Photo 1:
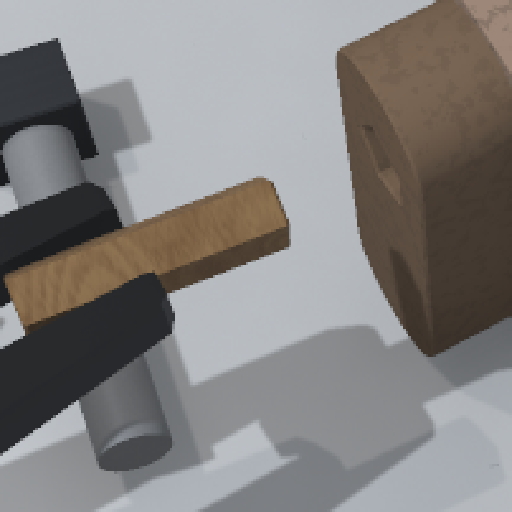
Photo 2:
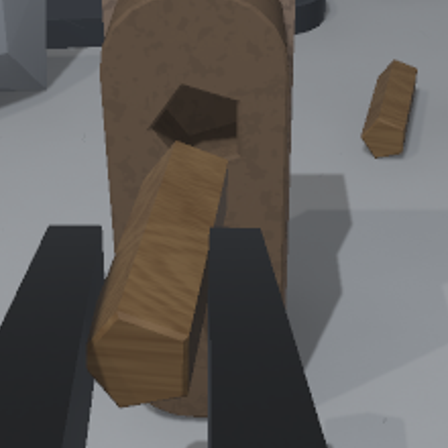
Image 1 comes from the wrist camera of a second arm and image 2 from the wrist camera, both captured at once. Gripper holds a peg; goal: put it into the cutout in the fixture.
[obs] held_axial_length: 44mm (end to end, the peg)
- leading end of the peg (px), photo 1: [278, 208]
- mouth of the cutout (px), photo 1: [381, 162]
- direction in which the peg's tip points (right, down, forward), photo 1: [0.91, -0.37, 0.21]
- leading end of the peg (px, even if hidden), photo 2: [190, 181]
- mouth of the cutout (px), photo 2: [198, 129]
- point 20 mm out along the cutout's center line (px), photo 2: [193, 192]
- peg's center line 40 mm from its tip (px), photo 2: [143, 342]
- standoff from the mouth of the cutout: 18.4 mm
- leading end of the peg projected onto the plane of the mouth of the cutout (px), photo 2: [195, 124]
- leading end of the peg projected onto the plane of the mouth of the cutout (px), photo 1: [380, 157]
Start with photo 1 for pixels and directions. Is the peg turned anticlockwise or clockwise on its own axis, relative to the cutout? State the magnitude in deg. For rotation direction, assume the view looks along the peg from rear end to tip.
clockwise, 2°
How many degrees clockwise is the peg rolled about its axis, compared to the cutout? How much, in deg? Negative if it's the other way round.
2
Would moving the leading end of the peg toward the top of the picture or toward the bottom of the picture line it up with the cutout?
down
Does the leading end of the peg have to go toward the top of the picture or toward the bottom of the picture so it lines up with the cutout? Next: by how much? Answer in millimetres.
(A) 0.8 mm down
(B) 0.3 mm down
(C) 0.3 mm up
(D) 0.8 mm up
A
